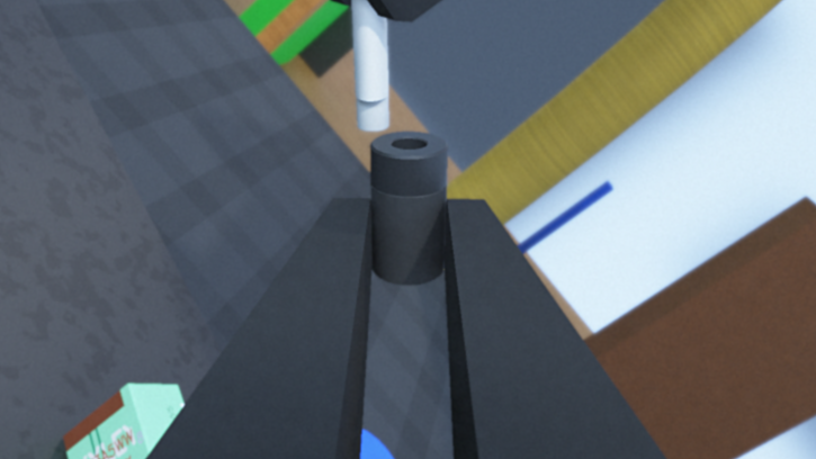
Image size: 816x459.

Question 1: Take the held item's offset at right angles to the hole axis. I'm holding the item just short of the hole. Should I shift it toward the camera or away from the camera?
I should shift it toward the camera.
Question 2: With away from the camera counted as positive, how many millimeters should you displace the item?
-7.8 mm
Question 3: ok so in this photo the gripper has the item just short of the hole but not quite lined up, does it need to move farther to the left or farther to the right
farther to the right
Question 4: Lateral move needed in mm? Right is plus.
6.2 mm
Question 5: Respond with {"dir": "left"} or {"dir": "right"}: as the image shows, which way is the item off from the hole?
{"dir": "left"}
